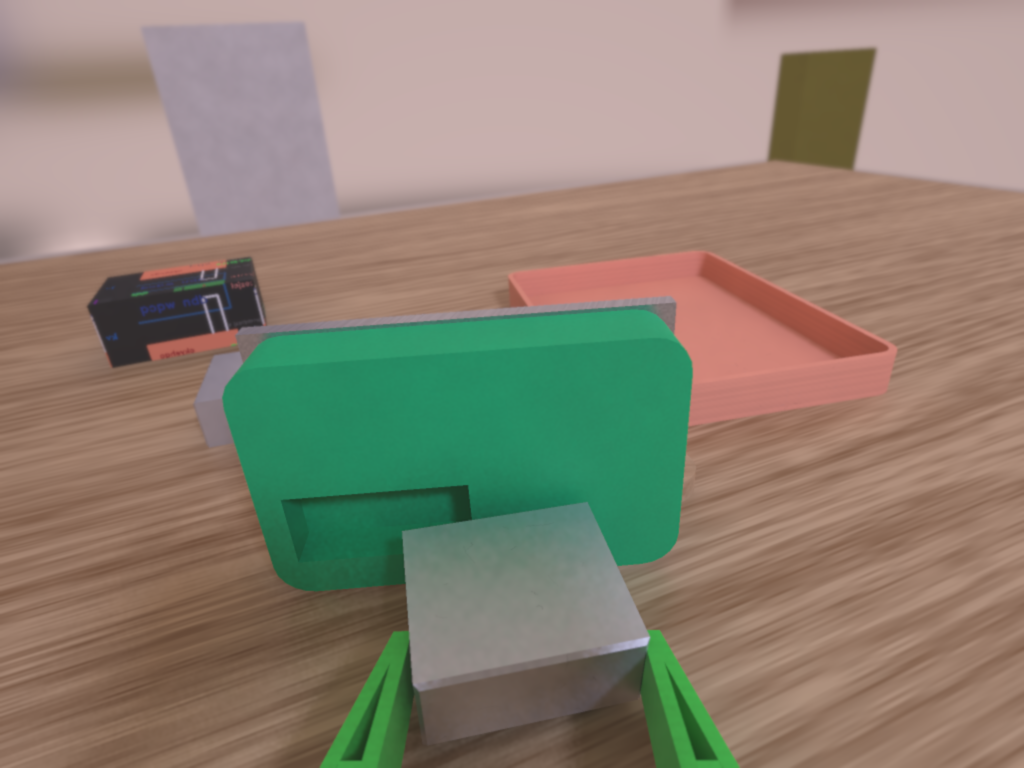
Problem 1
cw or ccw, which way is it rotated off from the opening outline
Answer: cw
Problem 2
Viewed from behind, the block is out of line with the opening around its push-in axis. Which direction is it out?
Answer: Clockwise
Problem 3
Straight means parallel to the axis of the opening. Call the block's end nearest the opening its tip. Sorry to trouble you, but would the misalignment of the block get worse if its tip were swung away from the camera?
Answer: No
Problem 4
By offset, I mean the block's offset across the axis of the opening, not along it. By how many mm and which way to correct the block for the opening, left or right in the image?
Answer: 26 mm left
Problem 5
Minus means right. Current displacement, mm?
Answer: -26 mm
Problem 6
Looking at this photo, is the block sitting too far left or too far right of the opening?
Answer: It's sitting too far right.
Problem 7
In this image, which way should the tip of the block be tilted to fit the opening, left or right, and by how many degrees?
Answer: Right, 8.8 degrees
